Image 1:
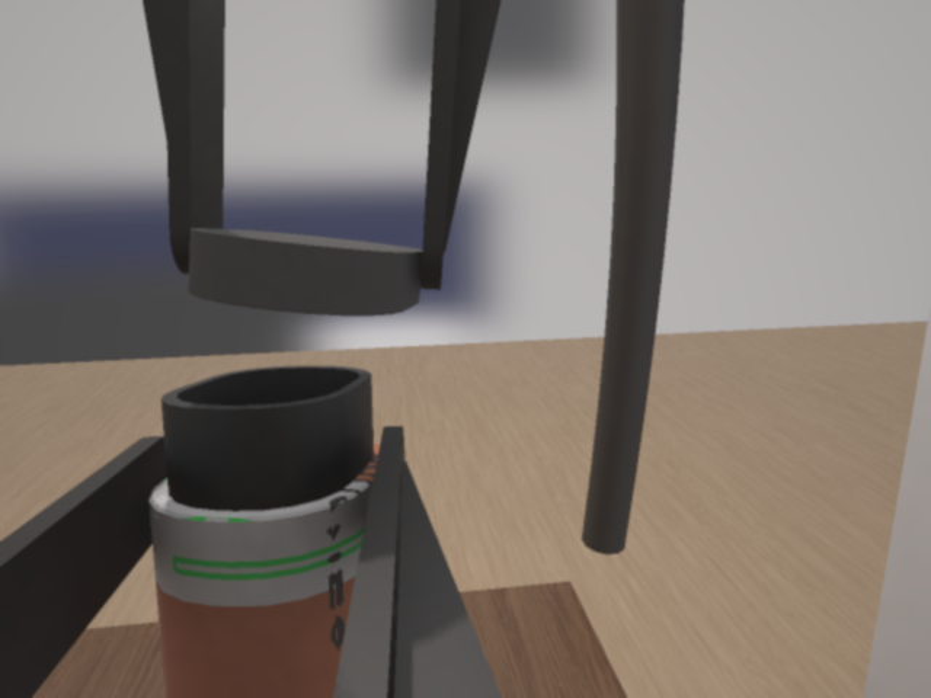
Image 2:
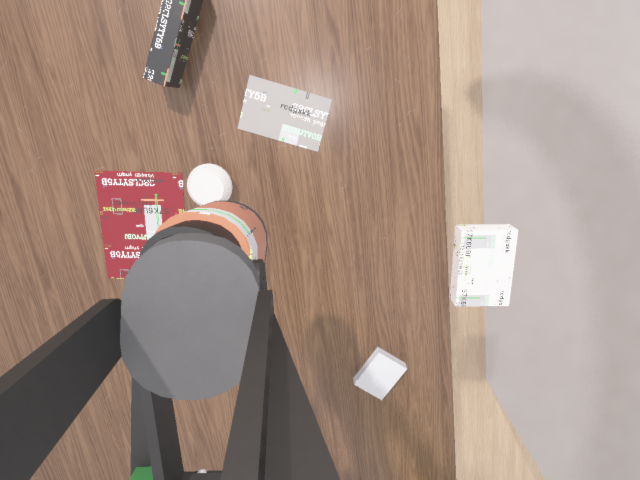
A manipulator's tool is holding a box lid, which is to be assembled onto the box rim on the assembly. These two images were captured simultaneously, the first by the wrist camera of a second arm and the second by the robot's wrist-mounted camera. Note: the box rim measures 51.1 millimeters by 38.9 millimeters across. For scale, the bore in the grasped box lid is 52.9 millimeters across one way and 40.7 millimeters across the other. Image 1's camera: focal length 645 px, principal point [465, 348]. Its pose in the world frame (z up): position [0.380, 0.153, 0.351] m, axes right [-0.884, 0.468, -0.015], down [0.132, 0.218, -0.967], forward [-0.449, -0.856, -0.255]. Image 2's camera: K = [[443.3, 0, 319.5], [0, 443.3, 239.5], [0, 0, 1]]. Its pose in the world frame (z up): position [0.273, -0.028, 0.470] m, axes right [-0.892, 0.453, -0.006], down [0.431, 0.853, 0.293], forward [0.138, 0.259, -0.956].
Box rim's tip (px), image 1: [275, 383]
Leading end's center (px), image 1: [314, 296]
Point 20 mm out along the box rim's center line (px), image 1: [270, 294]
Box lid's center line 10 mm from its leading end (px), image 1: [317, 250]
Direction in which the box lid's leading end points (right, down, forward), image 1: [-0.11, 0.98, 0.17]
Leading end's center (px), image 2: [196, 309]
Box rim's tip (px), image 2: [184, 290]
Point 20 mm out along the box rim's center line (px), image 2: [167, 306]
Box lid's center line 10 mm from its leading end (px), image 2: [191, 320]
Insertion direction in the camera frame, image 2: [0.00, -0.17, 0.99]
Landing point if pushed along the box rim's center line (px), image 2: [209, 293]
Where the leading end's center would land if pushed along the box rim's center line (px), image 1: [318, 384]
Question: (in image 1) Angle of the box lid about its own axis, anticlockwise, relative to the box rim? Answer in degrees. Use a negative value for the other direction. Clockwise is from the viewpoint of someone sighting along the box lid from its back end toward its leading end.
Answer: 1
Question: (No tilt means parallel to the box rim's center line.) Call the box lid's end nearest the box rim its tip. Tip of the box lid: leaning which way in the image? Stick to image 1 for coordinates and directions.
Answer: Left
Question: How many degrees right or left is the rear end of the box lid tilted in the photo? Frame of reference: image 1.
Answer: 6° right.
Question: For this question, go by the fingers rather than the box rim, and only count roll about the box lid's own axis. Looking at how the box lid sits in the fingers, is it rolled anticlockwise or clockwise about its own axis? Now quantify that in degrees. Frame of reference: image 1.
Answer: Clockwise, 9°
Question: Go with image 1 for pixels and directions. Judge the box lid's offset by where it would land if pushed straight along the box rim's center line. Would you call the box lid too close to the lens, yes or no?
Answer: Yes
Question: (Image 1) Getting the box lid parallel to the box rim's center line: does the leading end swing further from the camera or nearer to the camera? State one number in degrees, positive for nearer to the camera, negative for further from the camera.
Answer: 4
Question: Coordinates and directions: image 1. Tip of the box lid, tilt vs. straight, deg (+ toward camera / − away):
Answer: -4°
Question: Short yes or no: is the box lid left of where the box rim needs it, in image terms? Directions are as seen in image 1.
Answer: No
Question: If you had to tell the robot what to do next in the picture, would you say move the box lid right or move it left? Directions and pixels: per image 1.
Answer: I'd say move it left.
